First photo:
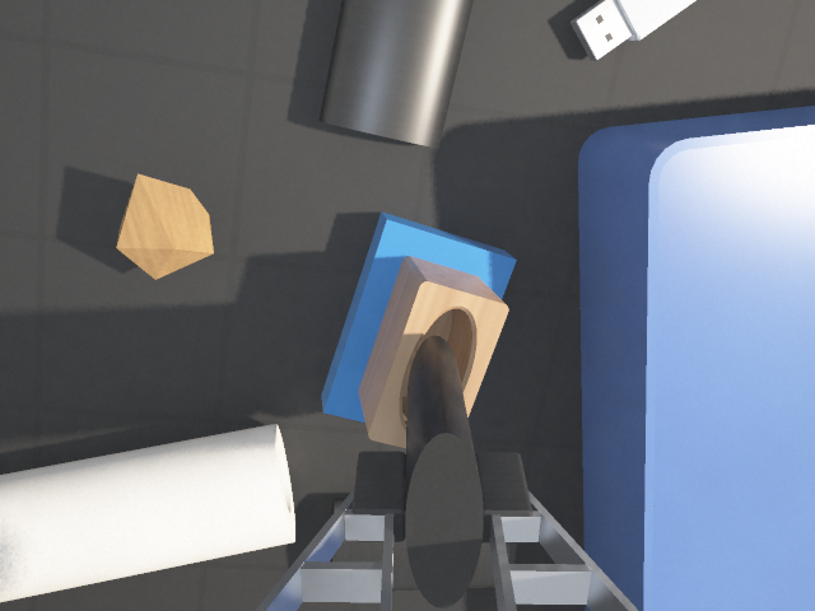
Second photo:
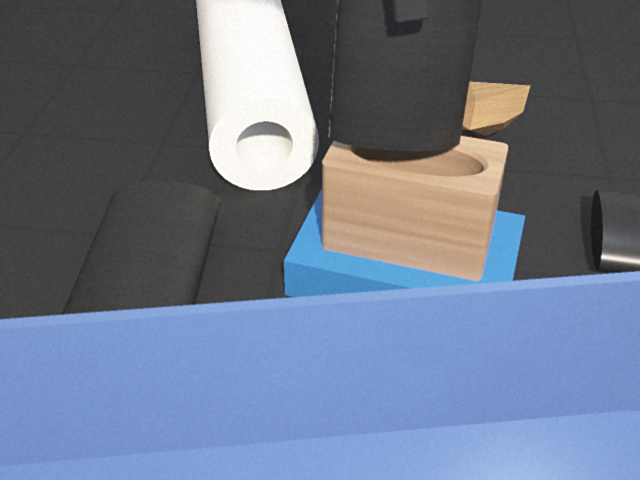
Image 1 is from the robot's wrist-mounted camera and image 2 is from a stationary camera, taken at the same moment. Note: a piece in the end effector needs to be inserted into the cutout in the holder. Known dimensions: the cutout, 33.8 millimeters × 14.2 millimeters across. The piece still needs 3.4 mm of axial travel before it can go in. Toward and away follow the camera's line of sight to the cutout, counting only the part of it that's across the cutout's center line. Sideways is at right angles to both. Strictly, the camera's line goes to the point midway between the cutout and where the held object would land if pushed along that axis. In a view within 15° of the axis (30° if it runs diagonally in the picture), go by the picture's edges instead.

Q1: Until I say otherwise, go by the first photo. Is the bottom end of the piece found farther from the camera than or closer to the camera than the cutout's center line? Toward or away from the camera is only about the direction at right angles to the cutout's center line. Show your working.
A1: The first photo: tip at [433, 399], cutout at [437, 373]
The second photo: tip at [394, 139], cutout at [416, 154]
Let g be the gap along the axis, d the offset away from the first photo's camera, and s the offset to the right in the first photo
s ≈ -3.7 mm
In the first photo it looks 5.3 mm out along the axis: 0.42 g + 0.91 d + 0.02 s = 5.3
In the second photo it looks 3.2 mm out along the axis: 0.83 g - 0.31 d - 0.46 s = 3.2
Solving: g = 3.4 mm, d = 4.3 mm
=> farther
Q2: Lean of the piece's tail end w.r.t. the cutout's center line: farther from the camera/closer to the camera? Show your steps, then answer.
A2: Tip at [433, 399]
50 mm back along its center line: [442, 501]
If it were straight, that would be at [486, 513]
The difference has a component of 28.3 px closer to the camera
At about 4.79 px/mm, that's 28.3 / 4.79 = 5.9 mm
Its tail end leans asin(5.9 / 50) = 7° that way, so its tip points farther from the camera
=> closer
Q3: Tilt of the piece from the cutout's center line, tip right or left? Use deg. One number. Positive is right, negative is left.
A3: 7
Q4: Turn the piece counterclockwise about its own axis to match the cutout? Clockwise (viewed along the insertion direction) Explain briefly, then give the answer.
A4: Across its tip, its midline runs from [407, 399] to [460, 400]
Matched to the cutout, that would run from [408, 391] to [459, 407]
So it's rolled about 18° counterclockwise
=> no
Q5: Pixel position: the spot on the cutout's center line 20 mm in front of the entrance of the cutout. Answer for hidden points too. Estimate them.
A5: [455, 407]
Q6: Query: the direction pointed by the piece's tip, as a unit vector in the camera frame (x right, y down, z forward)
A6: [0.00, -0.24, 0.97]
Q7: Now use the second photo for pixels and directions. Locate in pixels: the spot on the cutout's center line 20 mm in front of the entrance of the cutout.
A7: [423, 82]
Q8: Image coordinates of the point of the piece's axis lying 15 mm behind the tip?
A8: [400, 81]
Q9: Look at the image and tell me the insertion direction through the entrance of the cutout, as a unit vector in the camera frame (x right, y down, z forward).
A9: [0.00, 0.77, 0.64]
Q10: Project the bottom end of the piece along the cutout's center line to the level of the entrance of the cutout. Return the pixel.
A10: [393, 150]
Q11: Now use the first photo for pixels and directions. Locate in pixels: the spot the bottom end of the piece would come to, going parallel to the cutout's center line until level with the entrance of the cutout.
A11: [431, 394]
